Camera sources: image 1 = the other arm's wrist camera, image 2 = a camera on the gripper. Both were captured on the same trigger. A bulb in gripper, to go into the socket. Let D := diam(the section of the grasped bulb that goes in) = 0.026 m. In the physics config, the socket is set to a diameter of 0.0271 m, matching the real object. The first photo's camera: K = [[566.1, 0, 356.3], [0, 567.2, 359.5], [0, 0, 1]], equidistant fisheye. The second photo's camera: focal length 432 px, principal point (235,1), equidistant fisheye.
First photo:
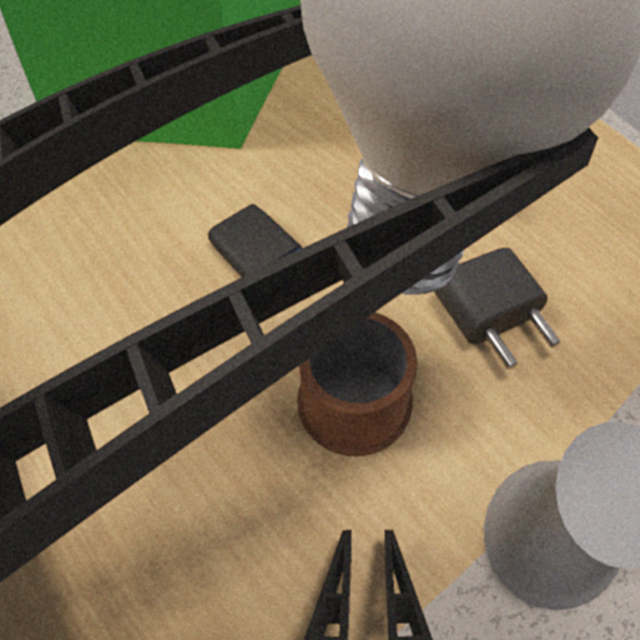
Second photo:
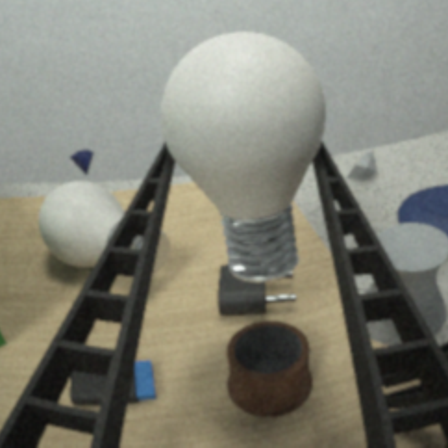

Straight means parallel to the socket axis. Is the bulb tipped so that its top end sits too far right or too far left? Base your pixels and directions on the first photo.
right
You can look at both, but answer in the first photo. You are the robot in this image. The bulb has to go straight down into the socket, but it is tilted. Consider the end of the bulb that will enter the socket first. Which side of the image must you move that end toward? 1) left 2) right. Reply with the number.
2
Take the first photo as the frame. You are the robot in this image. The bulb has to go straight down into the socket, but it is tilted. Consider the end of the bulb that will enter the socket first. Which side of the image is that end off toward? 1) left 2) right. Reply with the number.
1
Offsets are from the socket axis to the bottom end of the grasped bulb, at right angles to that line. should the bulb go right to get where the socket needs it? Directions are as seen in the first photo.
no
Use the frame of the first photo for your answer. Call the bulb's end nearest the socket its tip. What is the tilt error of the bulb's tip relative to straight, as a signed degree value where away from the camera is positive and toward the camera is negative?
-9°
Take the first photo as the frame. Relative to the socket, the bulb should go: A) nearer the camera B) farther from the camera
A
